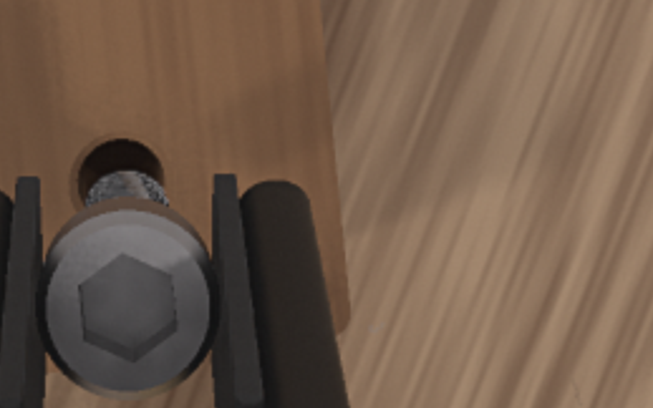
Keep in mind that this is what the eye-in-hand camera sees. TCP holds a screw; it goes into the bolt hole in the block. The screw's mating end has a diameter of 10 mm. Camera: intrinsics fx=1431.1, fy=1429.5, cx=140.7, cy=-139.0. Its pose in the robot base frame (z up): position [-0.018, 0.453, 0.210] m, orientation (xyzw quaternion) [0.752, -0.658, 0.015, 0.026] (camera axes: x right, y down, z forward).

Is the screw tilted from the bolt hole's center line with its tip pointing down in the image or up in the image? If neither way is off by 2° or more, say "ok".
down
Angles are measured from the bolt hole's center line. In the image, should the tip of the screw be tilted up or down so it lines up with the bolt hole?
up
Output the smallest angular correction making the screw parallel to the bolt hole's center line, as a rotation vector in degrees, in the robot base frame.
[3, -5, 0]
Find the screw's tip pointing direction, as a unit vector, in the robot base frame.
[-0.09, -0.06, -0.99]
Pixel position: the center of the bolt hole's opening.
[121, 184]
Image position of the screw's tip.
[126, 213]
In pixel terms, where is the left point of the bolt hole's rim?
[77, 184]
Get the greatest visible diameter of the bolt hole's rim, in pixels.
88 px
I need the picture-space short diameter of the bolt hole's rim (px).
87 px
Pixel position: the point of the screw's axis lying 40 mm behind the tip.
[127, 290]
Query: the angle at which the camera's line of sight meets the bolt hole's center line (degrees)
14.1°
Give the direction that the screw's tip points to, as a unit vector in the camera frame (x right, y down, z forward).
[-0.01, 0.08, 1.00]
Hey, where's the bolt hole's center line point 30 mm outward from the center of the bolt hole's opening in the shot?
[134, 255]
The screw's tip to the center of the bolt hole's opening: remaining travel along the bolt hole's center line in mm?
Can't tell exactly when looking along the axis: about 10 to 29 mm. A look from the side would help.
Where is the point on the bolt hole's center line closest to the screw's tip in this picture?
[126, 212]
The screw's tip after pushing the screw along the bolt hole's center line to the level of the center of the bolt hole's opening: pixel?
[121, 184]
